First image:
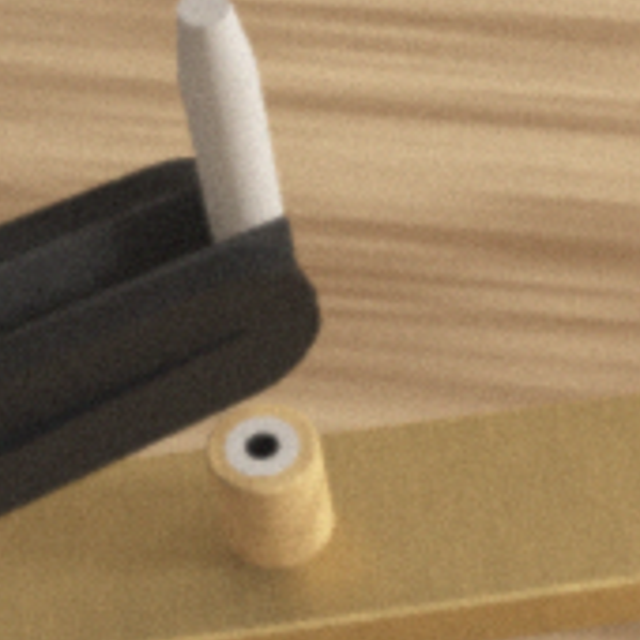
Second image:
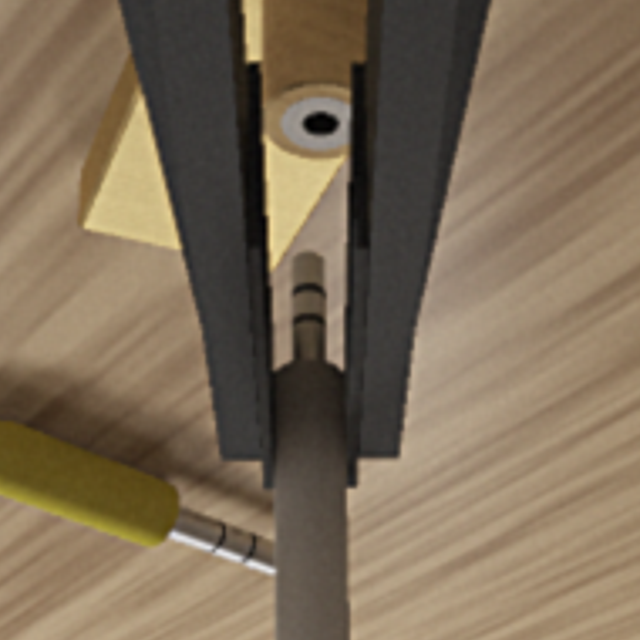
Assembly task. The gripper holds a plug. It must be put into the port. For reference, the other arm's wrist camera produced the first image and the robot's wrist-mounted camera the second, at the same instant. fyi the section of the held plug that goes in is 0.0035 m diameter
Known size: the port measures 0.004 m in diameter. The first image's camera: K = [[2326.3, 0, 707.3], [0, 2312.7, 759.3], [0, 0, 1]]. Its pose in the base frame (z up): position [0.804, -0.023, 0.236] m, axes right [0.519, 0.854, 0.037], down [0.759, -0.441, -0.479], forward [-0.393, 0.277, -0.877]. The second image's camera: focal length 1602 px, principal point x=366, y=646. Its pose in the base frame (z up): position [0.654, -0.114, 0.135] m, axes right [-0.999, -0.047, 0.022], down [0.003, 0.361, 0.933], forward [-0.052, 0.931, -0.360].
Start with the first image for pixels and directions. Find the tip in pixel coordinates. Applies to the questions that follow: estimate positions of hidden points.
x=275, y=363
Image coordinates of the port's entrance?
x=262, y=446
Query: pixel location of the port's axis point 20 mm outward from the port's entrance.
x=236, y=331
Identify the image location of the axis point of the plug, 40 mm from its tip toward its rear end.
x=219, y=86
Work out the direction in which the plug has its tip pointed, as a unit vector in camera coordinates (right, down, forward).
[-0.04, 0.48, 0.88]
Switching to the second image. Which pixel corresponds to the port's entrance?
x=320, y=123
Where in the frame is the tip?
x=308, y=257
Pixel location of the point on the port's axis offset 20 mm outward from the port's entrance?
x=323, y=287
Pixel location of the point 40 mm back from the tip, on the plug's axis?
x=311, y=620
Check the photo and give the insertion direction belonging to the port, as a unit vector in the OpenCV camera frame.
[-0.02, -0.93, 0.36]
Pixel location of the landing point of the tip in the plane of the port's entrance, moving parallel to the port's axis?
x=307, y=142
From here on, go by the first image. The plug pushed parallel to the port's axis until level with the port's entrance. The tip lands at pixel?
x=291, y=444
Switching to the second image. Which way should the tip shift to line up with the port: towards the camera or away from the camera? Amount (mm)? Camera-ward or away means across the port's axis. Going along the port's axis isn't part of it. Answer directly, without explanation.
towards, 2.9 mm
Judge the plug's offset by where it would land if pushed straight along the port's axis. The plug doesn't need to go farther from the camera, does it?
No, it doesn't.
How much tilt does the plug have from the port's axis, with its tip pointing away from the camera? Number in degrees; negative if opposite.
0
